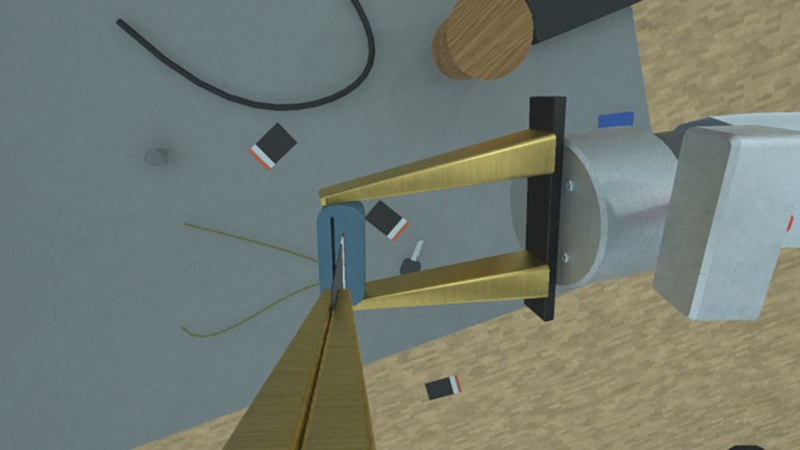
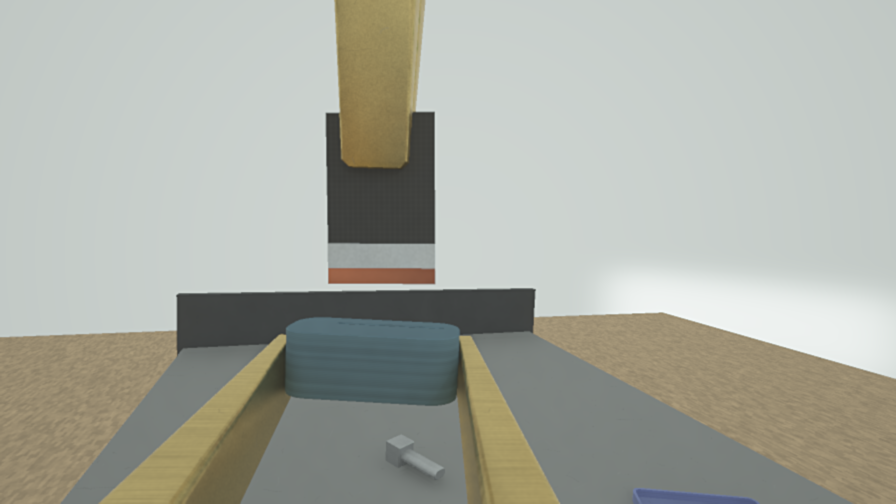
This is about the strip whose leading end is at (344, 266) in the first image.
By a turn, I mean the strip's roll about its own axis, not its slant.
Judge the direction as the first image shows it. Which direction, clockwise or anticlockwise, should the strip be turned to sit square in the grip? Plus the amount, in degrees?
0.0 deg
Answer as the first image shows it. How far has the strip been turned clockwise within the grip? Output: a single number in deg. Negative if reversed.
0.0
